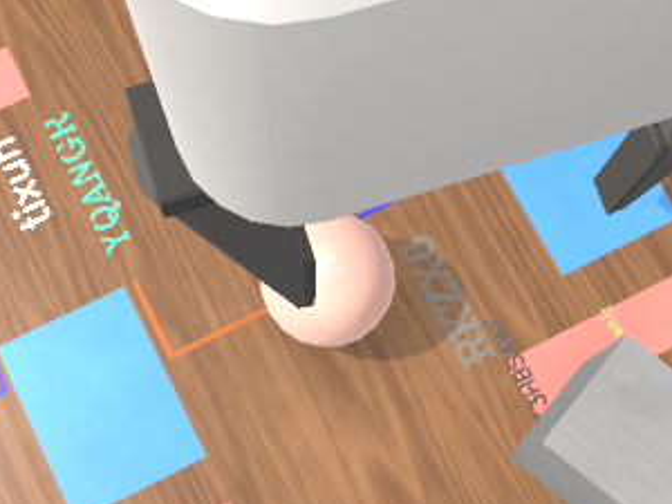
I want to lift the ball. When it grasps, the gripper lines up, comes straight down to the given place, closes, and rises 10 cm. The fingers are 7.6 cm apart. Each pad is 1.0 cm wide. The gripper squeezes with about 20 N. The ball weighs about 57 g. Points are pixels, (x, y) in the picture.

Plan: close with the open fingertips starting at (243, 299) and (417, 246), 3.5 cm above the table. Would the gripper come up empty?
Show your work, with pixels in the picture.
Way in: clear.
The fingers overlap it by 2.2 cm from their tips.
Width at the pads: 5.4 cm
Once gripped, the pads press on it about 10° from head-on.
Weight: about 57 g
Center of mass: (327, 279), 0.1 cm horizontally from the middle of where it's gripped
The pads can hold that.
Answer: No.
